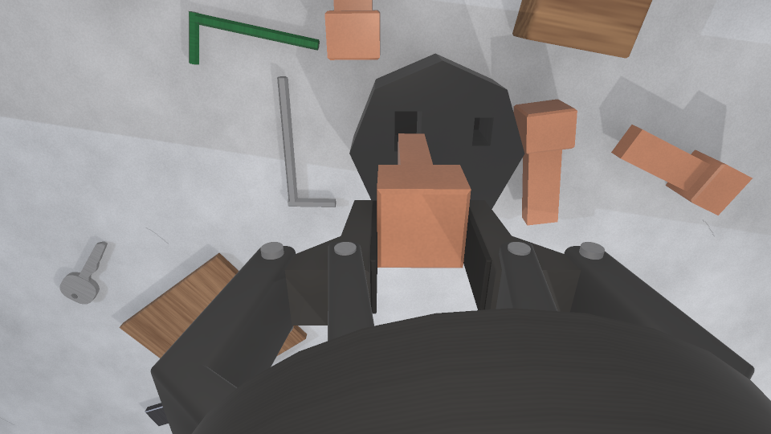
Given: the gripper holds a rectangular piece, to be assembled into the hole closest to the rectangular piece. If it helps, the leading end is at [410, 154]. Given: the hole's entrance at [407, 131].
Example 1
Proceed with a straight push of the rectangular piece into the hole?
Yes. It's lined up and straight, so guide it straight in.
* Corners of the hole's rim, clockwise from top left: [394, 111], [422, 111], [420, 151], [394, 151]
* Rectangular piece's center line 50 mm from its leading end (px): [418, 210]
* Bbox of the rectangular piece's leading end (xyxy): [397, 133, 424, 174]
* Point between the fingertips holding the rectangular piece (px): [418, 223]
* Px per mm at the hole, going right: 2.2
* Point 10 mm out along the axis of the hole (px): [408, 138]
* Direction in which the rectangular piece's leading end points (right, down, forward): [0.01, -0.45, 0.89]
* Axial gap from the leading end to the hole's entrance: 32.7 mm
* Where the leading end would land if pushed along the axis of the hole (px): [406, 131]
